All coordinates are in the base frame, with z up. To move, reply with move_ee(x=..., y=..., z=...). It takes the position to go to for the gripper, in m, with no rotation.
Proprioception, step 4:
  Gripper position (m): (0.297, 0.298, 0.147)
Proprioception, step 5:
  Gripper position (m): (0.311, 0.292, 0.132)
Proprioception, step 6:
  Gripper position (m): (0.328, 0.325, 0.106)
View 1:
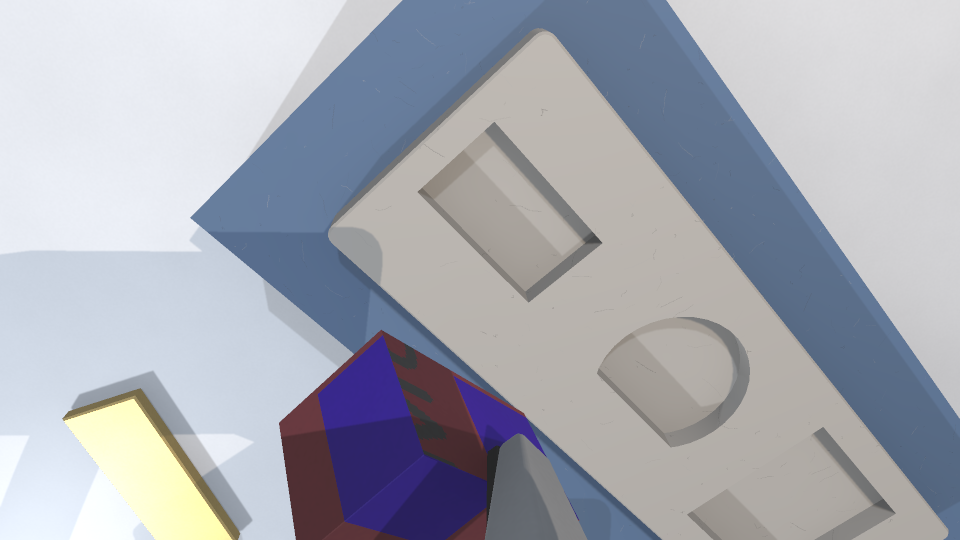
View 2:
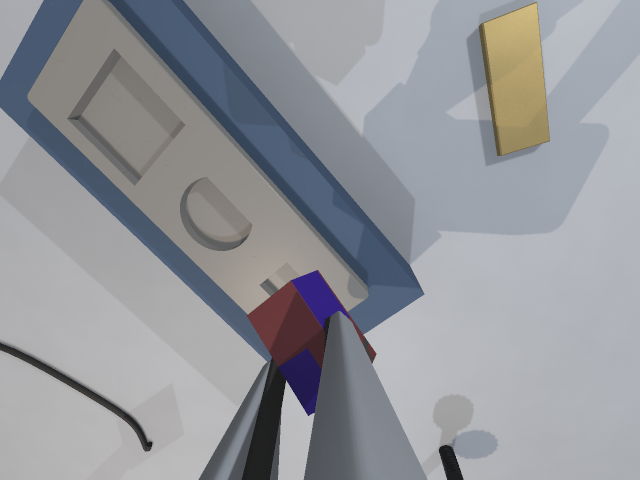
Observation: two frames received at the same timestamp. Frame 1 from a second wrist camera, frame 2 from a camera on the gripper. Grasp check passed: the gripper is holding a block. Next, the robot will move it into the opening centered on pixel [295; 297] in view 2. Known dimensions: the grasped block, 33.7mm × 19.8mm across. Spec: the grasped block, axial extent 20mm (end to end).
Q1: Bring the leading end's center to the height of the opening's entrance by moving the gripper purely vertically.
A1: move_ee(x=0.328, y=0.325, z=0.062)
